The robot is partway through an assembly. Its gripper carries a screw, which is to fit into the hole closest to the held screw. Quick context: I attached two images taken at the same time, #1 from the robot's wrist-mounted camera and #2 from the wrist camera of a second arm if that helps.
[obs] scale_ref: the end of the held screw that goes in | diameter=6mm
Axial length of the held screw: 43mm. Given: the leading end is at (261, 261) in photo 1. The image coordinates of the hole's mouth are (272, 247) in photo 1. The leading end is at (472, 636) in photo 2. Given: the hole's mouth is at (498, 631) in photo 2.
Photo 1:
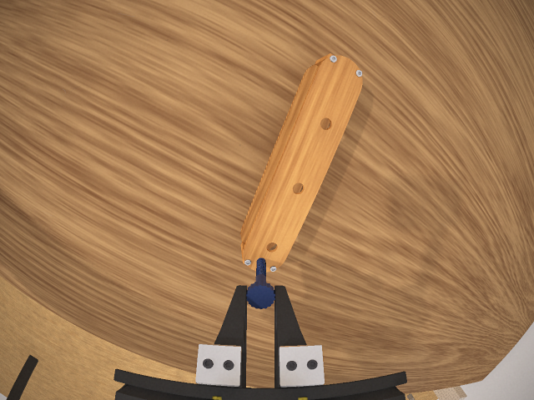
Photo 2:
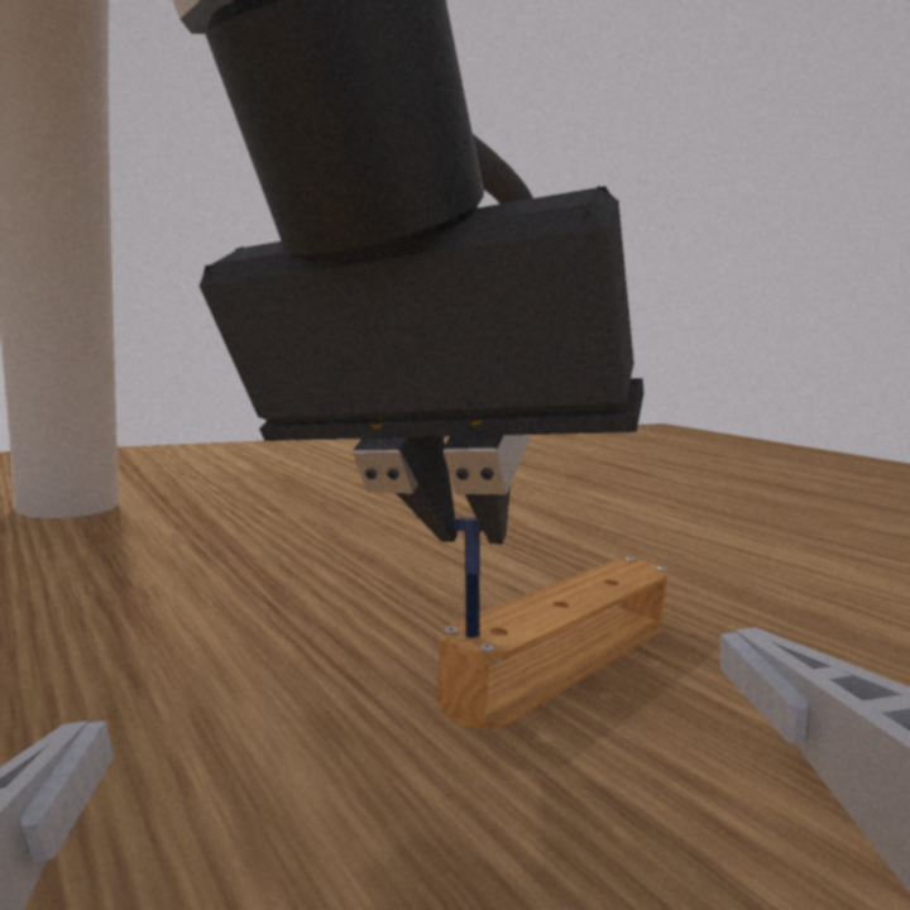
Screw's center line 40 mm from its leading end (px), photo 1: (260, 294)
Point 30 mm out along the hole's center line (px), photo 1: (281, 275)
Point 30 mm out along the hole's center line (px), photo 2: (504, 555)
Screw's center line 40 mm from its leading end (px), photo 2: (472, 526)
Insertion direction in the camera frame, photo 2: [-0.06, 0.98, 0.17]
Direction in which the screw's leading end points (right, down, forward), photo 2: [0.00, 1.00, -0.02]
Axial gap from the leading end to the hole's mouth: 0.7 mm
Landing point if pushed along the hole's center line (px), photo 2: (472, 637)
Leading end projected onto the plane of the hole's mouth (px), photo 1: (261, 261)
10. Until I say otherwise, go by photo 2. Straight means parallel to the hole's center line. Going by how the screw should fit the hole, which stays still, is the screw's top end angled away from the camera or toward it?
The top end is angled 11 degrees away from the camera.
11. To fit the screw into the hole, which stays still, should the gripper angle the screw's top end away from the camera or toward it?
Angle the top end 11 degrees toward the camera.
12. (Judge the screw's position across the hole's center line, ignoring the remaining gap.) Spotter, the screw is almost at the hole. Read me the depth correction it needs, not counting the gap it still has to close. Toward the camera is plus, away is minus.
-7.2 mm
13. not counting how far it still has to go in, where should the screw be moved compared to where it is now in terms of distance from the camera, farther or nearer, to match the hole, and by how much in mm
farther, 7.2 mm
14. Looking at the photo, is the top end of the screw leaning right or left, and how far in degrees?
Left, 5°
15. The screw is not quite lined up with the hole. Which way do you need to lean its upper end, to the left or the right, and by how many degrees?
To the right, 5°
